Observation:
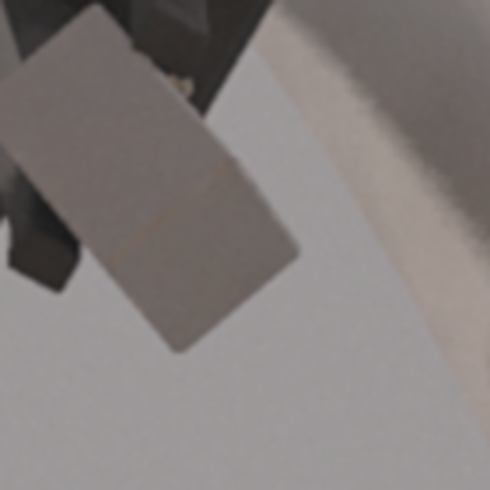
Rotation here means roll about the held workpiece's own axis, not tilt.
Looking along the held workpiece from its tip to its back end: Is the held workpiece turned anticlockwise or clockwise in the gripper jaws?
clockwise

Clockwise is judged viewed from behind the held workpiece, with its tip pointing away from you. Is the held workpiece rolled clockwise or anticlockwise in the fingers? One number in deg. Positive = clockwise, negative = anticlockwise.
-25.9
